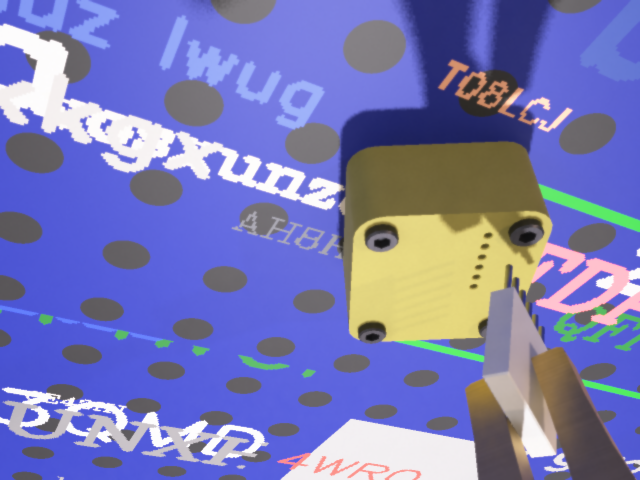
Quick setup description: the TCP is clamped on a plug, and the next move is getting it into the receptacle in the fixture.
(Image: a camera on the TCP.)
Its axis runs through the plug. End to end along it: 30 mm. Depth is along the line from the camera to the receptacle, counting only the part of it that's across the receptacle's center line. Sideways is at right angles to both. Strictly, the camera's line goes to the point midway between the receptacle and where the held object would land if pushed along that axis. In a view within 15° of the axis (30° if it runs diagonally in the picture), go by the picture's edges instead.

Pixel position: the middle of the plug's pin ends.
(525, 298)
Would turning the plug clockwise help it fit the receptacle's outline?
Yes.
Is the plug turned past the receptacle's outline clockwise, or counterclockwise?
counterclockwise
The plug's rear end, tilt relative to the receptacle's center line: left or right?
Left
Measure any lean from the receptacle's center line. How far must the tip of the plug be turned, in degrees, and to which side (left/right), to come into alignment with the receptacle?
12 degrees, left
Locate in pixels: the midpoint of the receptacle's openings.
(480, 262)
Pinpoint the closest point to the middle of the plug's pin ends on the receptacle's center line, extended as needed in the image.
(490, 300)
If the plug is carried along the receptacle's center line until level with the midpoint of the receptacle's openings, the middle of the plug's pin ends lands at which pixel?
(514, 260)
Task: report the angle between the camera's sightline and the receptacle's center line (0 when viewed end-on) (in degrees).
54°
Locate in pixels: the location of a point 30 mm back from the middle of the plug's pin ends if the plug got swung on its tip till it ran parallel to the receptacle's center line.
(566, 439)
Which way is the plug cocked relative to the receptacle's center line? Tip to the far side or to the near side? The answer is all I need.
Far side
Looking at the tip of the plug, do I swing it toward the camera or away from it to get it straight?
Toward
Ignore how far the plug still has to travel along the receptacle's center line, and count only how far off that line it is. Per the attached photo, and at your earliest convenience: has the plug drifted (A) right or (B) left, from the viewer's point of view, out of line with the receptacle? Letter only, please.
A
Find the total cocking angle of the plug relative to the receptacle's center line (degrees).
20°
